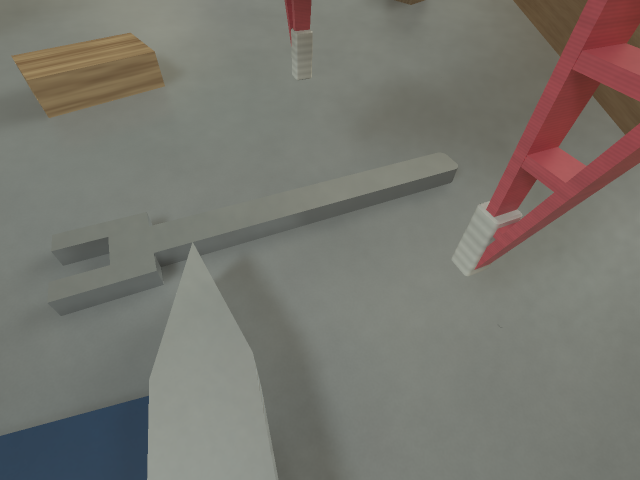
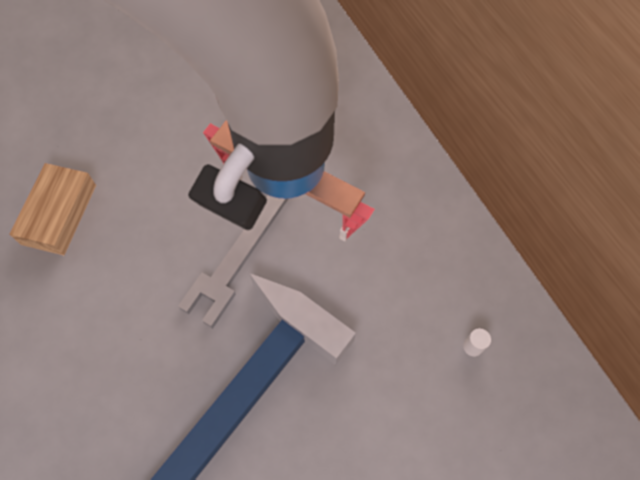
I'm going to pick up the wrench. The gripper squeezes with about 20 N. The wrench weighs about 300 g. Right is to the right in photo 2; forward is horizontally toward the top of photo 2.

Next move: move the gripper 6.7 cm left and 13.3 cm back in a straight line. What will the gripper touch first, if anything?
Nothing
